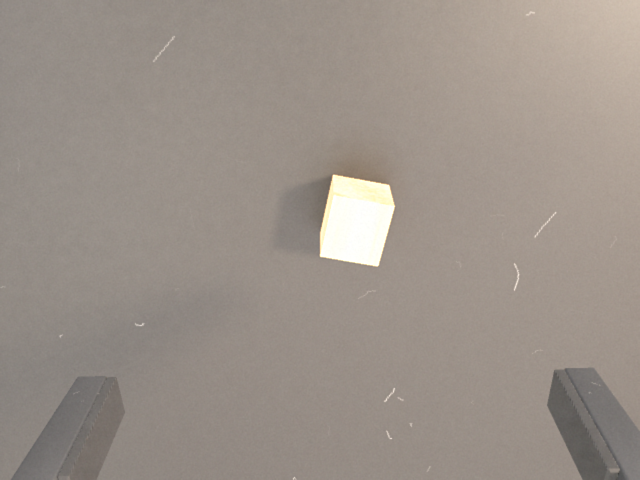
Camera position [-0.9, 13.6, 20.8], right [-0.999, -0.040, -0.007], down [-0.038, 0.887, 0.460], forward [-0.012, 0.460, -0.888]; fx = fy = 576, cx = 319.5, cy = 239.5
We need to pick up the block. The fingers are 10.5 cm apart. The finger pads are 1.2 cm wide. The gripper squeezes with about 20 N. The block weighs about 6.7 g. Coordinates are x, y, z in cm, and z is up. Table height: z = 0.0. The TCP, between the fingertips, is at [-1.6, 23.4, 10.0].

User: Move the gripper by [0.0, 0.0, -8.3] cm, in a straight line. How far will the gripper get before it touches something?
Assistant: All the way

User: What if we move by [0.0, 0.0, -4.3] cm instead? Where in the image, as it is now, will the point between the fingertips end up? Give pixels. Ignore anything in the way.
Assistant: [332, 295]

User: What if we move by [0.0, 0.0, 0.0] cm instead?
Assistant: [334, 389]

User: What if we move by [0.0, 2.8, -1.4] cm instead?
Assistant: [328, 431]
